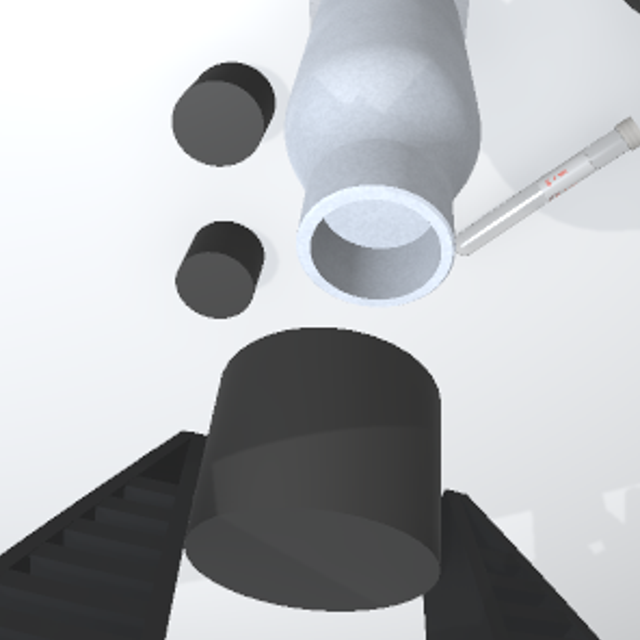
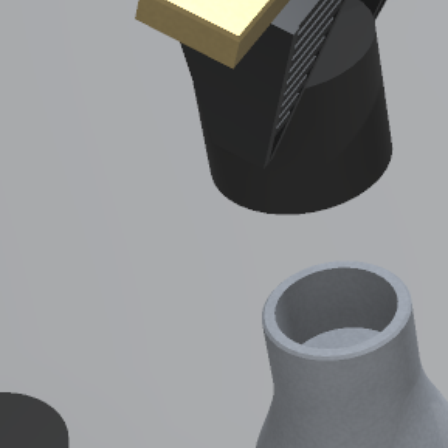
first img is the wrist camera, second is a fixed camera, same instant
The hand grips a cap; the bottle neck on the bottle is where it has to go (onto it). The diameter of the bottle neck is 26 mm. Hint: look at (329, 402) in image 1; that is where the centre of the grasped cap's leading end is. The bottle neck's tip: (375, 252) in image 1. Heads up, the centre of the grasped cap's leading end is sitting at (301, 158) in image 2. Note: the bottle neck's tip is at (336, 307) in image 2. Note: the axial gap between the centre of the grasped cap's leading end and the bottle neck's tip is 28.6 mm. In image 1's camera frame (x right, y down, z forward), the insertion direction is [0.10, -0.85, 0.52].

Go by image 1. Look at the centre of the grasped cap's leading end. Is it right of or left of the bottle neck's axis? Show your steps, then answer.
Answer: Leading end at (329, 402), bottle neck at (375, 252)
Gap along the axis ≈ 28.6 mm
Pushed straight on, it lands at (344, 265)
Its miss has a component of 29.5 px left
Scale that way ≈ 6.12 px/mm
Offset = 29.5 / 6.12 = 4.8 mm
Answer: left
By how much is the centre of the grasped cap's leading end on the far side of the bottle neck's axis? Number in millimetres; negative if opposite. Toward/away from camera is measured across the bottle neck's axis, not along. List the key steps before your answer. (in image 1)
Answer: Image 1: leading end at (329, 402), bottle neck at (375, 252)
Image 2: leading end at (301, 158), bottle neck at (336, 307)
Let g be the gap along the axis, d the offset away from image 1's camera, and s the offset to the right in image 1
s ≈ -4.8 mm
In image 1 it looks 20.8 mm out along the axis: 0.64 g + 0.77 d + 0.03 s = 20.8
In image 2 it looks -1.7 mm across the axis (right is positive): -0.95 d - 0.32 s = -1.7
Solving: g = 28.6 mm, d = 3.4 mm
Answer: 3.4
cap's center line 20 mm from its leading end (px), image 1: (314, 533)
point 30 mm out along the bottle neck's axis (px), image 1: (365, 398)
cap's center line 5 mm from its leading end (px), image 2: (297, 134)
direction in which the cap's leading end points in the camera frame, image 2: [0.17, 0.79, 0.59]
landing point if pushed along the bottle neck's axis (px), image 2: (323, 288)
